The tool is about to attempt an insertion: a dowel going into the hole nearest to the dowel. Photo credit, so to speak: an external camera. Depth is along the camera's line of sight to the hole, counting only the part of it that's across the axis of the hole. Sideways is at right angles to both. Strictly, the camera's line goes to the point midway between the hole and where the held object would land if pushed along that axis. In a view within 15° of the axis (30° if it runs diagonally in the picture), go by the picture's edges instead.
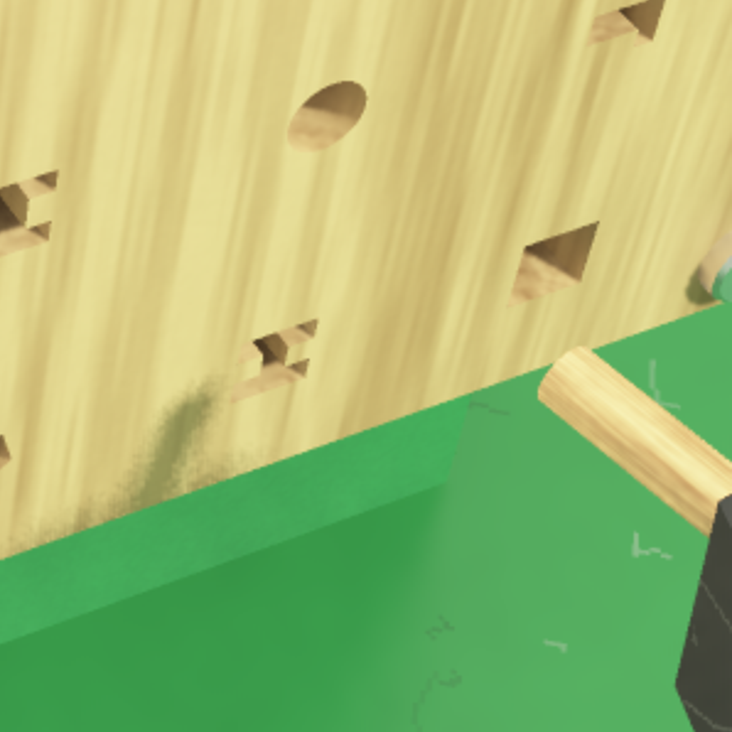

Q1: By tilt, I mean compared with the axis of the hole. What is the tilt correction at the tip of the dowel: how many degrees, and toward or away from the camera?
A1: 7° away from the camera

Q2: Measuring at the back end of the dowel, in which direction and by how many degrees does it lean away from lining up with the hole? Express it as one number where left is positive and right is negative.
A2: -9°

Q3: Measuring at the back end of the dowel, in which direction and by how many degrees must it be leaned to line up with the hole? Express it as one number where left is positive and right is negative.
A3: +9°

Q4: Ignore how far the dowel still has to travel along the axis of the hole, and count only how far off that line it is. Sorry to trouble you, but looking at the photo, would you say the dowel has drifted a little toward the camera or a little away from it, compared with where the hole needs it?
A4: away

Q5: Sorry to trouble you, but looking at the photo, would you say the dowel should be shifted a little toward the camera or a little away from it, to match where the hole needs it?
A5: toward
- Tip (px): x=562, y=373
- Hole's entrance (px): x=327, y=117
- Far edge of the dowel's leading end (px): x=570, y=383
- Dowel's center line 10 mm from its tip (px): x=690, y=476
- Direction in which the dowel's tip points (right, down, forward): [-0.57, -0.59, 0.58]
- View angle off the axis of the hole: 56°
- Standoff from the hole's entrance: 2.21 cm
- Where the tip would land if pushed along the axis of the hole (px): x=360, y=145
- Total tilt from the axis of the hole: 12°
